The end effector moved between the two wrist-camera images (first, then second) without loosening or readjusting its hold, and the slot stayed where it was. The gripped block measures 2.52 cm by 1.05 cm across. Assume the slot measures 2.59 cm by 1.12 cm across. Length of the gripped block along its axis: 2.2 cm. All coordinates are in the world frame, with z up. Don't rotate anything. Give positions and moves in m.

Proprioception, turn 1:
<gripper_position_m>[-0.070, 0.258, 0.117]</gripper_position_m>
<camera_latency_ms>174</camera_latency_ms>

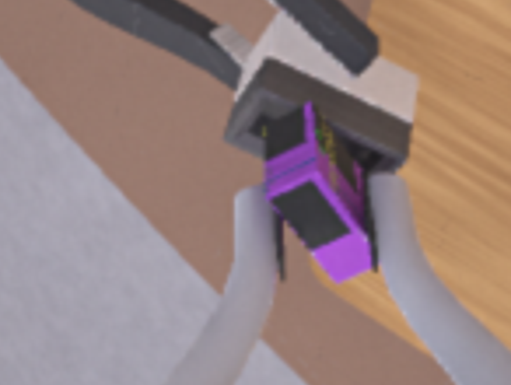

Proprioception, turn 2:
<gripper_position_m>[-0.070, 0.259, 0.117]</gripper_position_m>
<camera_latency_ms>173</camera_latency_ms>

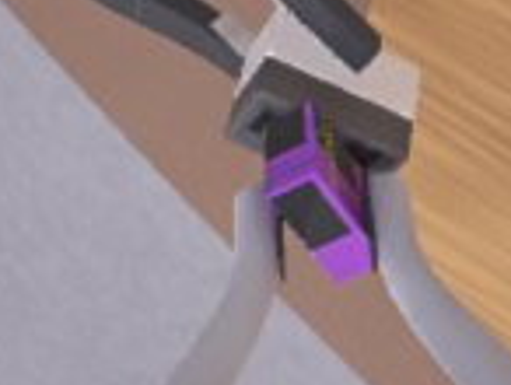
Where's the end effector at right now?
[-0.070, 0.259, 0.117]
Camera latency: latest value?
173 ms
